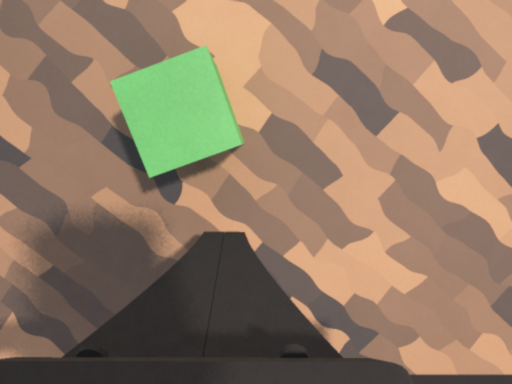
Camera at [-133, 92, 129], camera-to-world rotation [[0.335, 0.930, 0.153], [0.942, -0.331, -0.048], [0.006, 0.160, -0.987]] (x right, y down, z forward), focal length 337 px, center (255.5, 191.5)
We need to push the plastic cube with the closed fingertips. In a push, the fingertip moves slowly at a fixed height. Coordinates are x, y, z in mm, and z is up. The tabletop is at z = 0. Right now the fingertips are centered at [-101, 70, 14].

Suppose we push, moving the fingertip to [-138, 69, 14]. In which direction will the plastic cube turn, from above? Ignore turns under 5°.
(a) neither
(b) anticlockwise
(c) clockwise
c
